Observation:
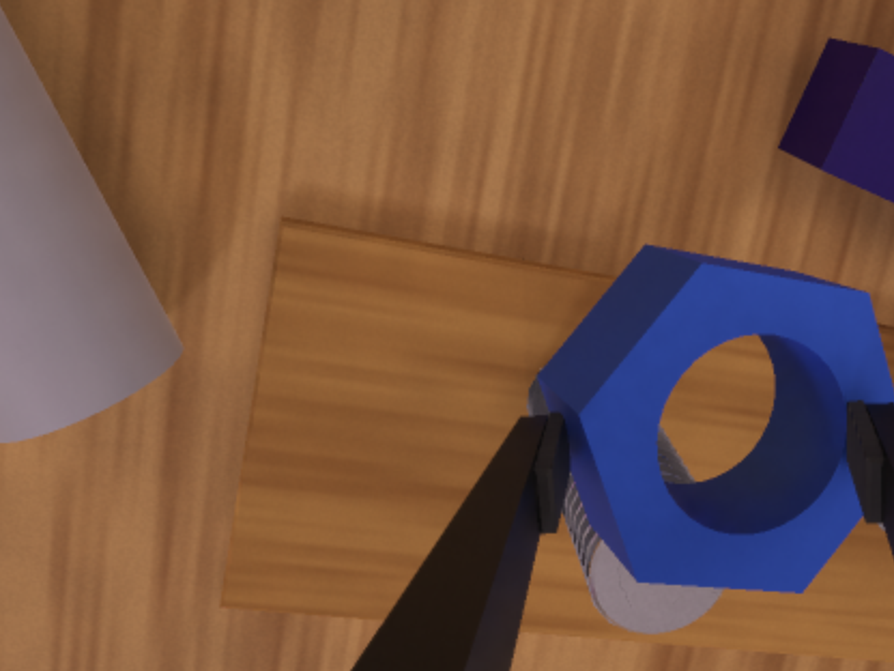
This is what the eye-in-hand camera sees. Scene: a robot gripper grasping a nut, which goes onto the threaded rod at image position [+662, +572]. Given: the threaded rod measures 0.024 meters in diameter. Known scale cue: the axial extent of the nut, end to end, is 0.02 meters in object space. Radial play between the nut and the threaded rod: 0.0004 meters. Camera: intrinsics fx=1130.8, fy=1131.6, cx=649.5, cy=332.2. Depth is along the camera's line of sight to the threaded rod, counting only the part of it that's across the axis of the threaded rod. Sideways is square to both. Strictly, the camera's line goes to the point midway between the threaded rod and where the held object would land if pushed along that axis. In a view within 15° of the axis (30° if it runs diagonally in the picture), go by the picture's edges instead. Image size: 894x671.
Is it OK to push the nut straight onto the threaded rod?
Not yet. Tilt the nut's tail end 8.8° left and 4.2° farther from the camera, pivoting on its leading end. Move the nut 16.4 mm left and 30.5 mm farther from the camera. Then slide it straight on.
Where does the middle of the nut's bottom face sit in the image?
[692, 396]
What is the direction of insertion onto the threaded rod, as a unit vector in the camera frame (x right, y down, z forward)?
[-0.23, -0.32, 0.92]
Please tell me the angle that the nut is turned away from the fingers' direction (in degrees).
22.5°
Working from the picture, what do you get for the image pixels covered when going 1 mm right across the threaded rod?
6.4
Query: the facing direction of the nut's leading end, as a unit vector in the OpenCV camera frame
[-0.33, -0.18, 0.93]
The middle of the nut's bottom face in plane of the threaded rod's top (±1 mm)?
No
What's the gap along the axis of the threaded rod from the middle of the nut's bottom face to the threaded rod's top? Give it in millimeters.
12.5 mm
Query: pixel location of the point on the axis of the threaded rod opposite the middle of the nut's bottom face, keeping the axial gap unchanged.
[683, 616]
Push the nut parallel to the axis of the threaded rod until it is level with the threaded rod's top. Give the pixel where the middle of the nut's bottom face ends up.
[669, 364]
